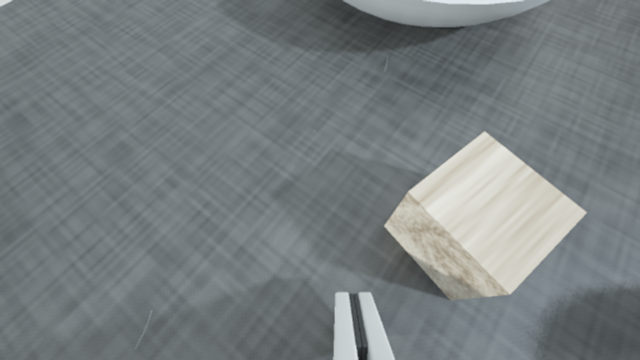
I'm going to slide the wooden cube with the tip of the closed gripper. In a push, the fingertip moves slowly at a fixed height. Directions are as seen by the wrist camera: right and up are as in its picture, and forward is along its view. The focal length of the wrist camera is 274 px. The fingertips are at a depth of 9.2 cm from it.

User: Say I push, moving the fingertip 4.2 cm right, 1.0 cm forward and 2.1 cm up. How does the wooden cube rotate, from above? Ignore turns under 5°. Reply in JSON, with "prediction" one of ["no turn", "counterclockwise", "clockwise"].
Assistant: {"prediction": "counterclockwise"}

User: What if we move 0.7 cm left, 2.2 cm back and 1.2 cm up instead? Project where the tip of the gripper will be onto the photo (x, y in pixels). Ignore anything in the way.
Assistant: (334, 319)

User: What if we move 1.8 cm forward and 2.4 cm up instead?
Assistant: (347, 236)
